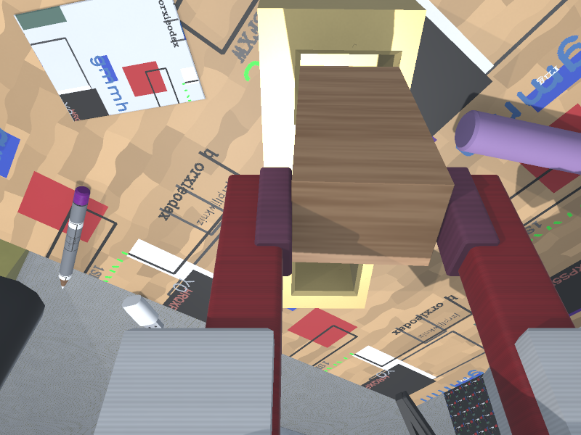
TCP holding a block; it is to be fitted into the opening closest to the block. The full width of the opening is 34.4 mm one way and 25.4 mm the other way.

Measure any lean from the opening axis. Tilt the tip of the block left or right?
Left

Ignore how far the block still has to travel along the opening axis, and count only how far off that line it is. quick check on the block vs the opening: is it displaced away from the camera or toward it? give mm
toward the camera, 1.7 mm

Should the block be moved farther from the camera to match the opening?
Yes

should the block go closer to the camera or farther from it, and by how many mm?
farther from the camera, 1.7 mm
